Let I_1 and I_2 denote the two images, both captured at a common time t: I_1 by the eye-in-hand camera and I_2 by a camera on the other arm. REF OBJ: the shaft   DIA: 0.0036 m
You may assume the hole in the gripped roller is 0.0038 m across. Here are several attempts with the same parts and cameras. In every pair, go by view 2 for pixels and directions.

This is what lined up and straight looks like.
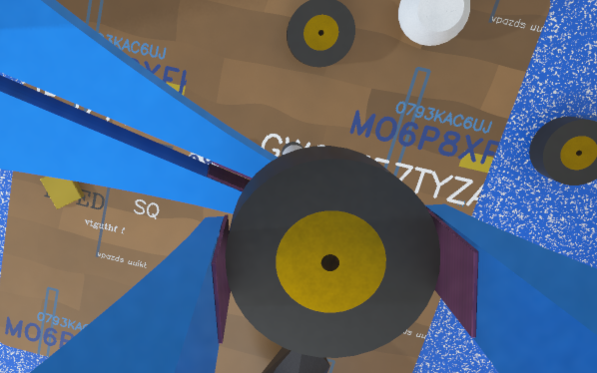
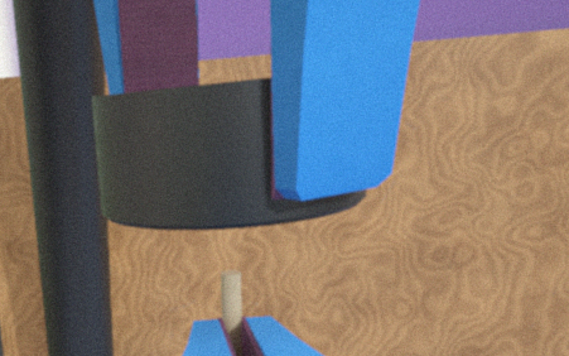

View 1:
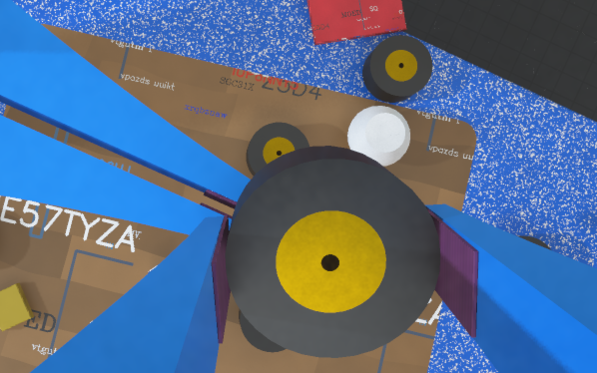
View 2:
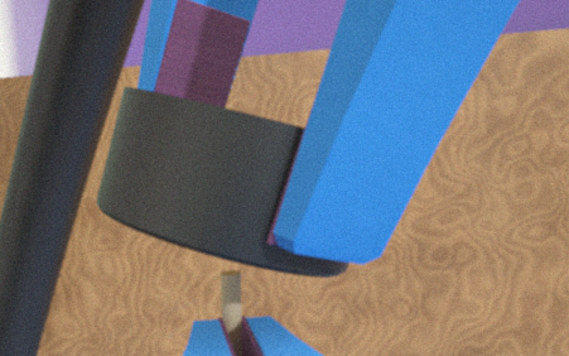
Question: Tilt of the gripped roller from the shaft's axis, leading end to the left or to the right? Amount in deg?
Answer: 19° left
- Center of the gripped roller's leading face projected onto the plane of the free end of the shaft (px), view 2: (218, 275)
